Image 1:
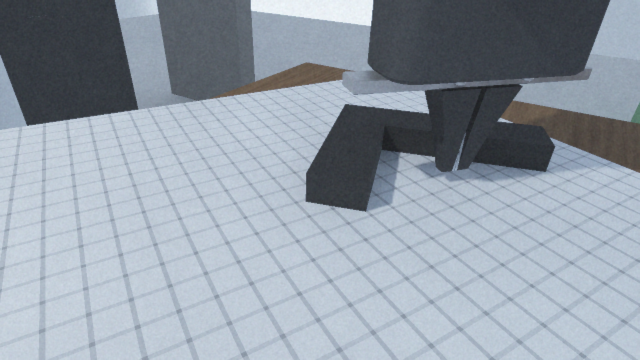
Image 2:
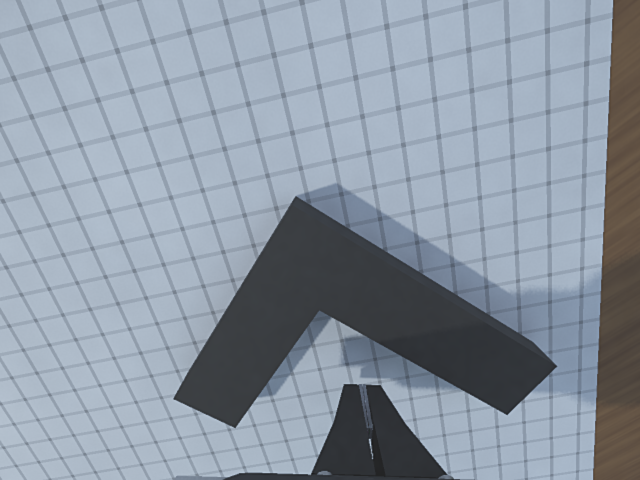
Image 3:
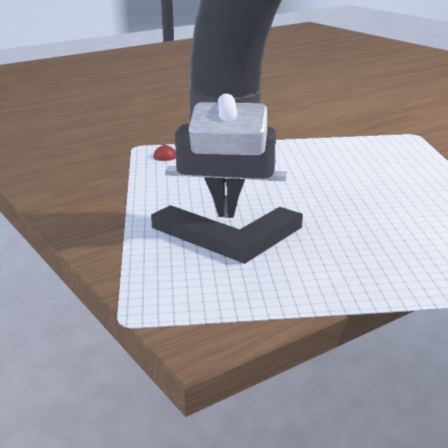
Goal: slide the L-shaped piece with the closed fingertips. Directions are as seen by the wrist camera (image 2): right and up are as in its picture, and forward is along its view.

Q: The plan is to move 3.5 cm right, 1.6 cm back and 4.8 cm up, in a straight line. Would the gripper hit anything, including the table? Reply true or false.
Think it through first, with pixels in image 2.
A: Path of the gripper's tip: (361, 388) to (457, 283)
Height above the table: 0.7 cm to 0.7 cm
After 1.9 cm, a finger hits the L-shaped piece at (418, 365).
Answer: true
